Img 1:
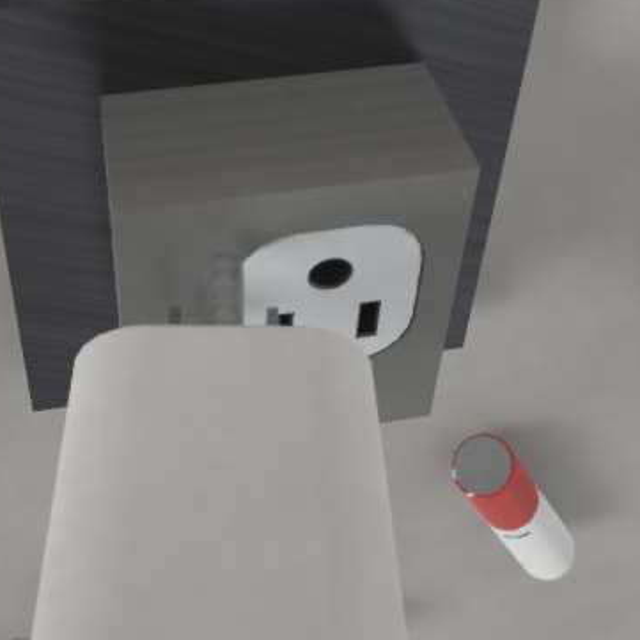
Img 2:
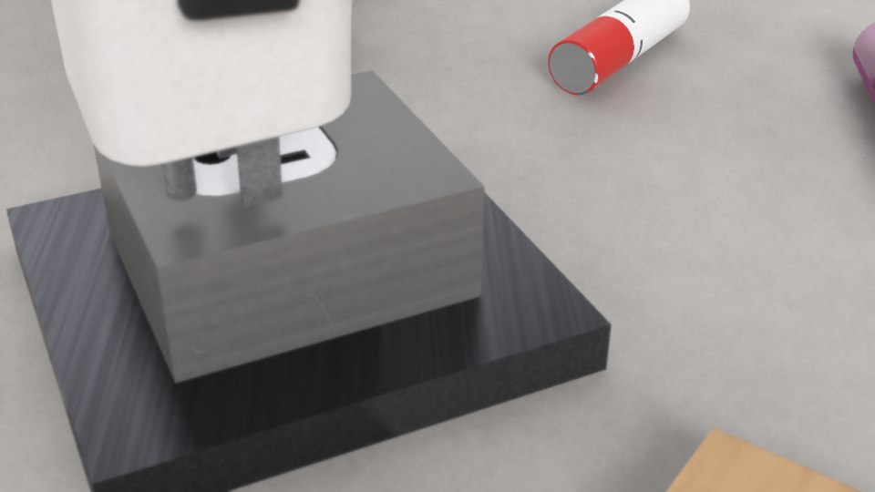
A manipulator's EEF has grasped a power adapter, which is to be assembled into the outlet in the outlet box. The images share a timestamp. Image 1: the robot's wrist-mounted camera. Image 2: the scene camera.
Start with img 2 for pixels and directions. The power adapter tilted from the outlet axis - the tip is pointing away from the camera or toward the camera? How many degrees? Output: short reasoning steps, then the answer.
If it were straight, the power adapter would be seen about 59° from end-on
It's seen about 49° from end-on
Its tail end leans 59 - 49 = 10° toward the camera, so its tip points away from the camera
Final answer: away, 10 deg
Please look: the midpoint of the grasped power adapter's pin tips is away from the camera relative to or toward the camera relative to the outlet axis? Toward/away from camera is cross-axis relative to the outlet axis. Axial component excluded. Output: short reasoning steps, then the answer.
Img 2: tip at (218, 183), outlet at (245, 148)
Img 1: tip at (224, 294), outlet at (327, 302)
Let g be the gap along the axis, d the offset away from img 2's camera, and s the offset to the right in img 2
s ≈ -5.1 mm
In img 2 it looks -5.3 mm out along the axis: 0.87 g + 0.49 d + 0.01 s = -5.3
In img 1 it looks -12.5 mm across the axis (right is positive): 0.88 d - 0.48 s = -12.5
Solving: g = 3.5 mm, d = -17.0 mm
Final answer: toward
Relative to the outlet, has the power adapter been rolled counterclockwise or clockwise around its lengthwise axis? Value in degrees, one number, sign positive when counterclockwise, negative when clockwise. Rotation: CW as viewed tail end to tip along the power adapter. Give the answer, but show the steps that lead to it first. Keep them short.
Across its tip, its midline runs from (167, 196) to (267, 171)
Matched to the outlet, that would run from (167, 196) to (267, 171)
So it's rolled about 0°
Final answer: 0
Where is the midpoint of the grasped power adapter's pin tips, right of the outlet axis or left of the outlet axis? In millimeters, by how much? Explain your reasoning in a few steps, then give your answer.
Tip at (218, 183), outlet at (245, 148)
Gap along the axis ≈ 3.6 mm
Pushed straight in, it lands at (220, 202)
Its miss has a component of 30.9 px left
Scale that way ≈ 6.08 px/mm
Offset = 30.9 / 6.08 = 5.1 mm
Final answer: left, 5.1 mm
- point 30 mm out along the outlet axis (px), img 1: (392, 509)
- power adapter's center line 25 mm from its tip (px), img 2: (204, 53)
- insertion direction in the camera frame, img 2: [-0.01, 0.82, 0.57]
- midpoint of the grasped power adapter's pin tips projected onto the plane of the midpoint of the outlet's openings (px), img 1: (219, 273)
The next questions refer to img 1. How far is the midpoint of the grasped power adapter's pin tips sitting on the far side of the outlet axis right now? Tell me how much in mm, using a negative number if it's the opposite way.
-12.0
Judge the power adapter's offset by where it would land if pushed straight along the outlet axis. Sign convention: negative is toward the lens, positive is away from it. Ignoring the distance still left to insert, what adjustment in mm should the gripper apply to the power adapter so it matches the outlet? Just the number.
12.0
